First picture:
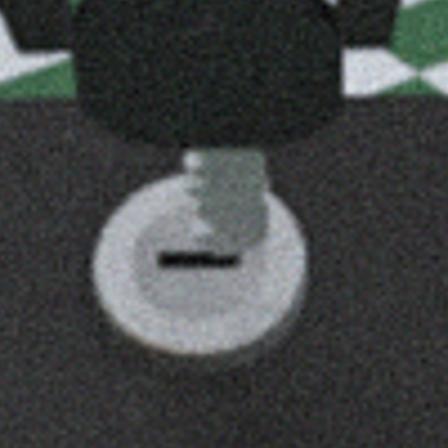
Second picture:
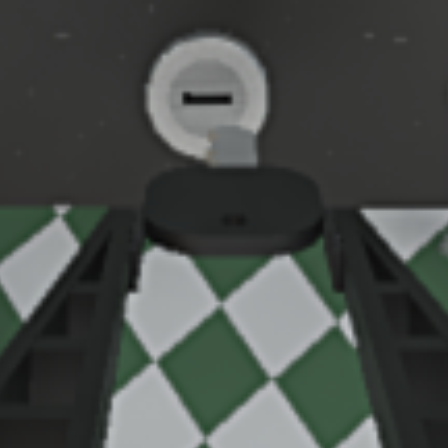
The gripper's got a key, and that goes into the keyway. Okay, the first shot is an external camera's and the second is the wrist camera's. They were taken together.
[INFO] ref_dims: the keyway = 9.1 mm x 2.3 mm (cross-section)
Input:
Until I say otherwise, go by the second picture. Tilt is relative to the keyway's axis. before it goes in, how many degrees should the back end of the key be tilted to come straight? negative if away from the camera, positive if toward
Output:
-2.6°

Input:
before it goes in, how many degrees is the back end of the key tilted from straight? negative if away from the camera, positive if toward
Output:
+2.6°

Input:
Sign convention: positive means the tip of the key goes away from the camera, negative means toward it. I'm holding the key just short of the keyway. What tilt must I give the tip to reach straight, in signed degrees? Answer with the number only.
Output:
-2.6

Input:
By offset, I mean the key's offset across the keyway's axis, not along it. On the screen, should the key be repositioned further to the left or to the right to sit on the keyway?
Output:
It should be repositioned further to the left.

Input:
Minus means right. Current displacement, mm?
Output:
-3.8 mm

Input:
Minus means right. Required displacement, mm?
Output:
3.8 mm

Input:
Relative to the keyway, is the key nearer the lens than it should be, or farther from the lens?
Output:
Farther
